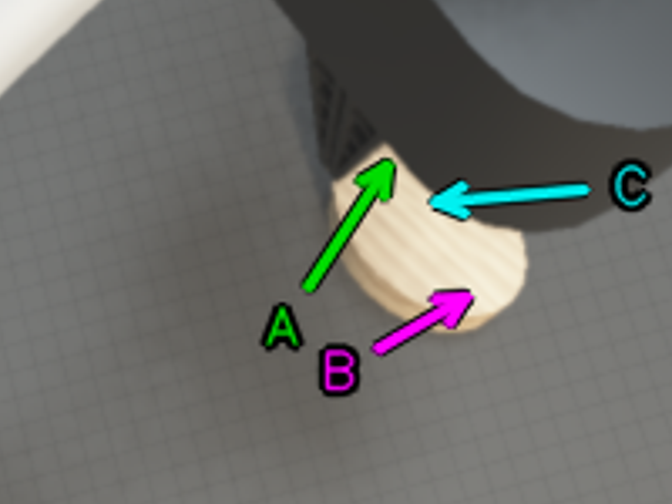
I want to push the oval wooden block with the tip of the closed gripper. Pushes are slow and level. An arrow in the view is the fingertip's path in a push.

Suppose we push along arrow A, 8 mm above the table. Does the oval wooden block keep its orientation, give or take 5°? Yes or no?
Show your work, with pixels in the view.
The push goes from (308, 286) to (387, 165).
In the view, it goes mostly up.
The center of mass is at (422, 235). Projected to the push's height, it's at (418, 241).
The push's line passes left of the center of mass.
Pushing up, left of the center of mass, turns it clockwise.
Answer: No
